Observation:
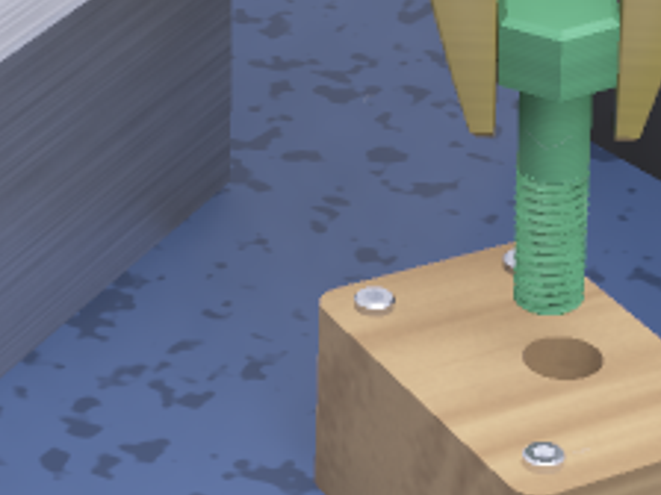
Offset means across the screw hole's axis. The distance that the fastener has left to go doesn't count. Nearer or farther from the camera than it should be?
nearer

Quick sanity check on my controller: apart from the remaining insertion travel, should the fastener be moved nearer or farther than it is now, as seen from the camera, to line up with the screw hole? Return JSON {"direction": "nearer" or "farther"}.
{"direction": "farther"}

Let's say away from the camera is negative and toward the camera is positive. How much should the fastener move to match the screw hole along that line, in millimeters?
-3.9 mm

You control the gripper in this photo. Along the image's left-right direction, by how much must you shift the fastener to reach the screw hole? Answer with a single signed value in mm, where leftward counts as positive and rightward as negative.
-2.1 mm

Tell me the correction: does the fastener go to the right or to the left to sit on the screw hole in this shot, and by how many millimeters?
To the right, 2.1 millimeters

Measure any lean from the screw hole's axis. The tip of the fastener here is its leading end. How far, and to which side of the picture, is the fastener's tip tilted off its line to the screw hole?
2° to the right

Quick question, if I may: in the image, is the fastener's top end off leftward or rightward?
It is off 2° leftward.
